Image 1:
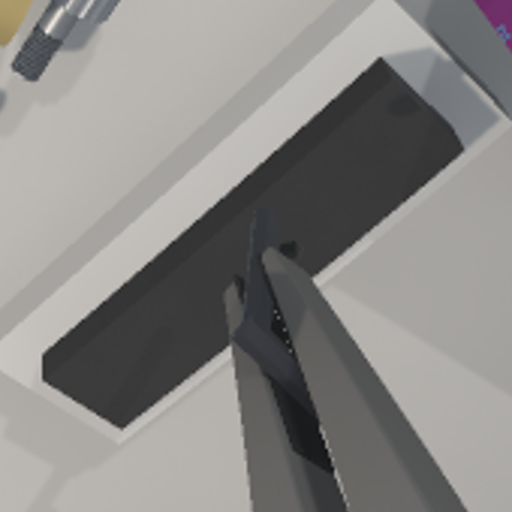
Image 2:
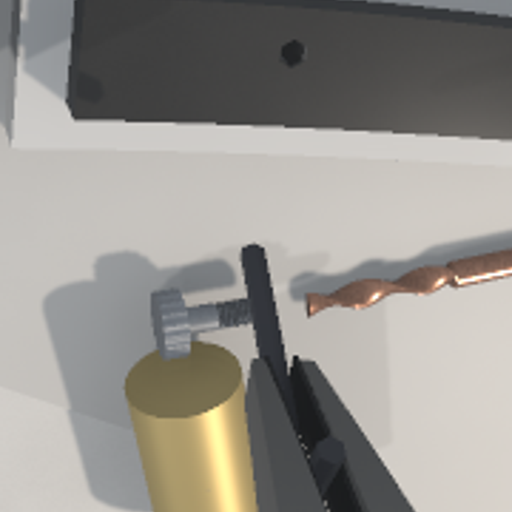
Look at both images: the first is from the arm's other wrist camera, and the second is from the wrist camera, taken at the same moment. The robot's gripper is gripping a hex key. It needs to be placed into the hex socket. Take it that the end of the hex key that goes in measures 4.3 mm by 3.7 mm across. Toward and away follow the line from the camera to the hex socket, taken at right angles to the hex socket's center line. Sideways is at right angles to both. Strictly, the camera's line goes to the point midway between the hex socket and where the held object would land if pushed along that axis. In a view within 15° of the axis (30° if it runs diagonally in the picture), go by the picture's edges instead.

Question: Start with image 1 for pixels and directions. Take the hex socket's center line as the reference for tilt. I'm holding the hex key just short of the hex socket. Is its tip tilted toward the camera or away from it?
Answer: Away from the camera.
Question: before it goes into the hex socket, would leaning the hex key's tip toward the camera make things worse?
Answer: no
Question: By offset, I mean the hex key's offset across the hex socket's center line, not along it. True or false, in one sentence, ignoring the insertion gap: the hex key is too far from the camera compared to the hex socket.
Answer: False, it is not too far from the camera.
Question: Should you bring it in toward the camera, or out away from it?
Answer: Out away from it
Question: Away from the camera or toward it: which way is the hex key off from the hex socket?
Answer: toward
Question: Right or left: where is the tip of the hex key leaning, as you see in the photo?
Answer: right
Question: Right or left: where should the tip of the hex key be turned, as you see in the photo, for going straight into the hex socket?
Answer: left
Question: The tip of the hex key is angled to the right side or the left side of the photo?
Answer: It is angled to the right side.
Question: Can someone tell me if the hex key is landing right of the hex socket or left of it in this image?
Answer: It's landing left of it.
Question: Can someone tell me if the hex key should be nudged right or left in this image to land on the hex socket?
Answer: It should be nudged right.
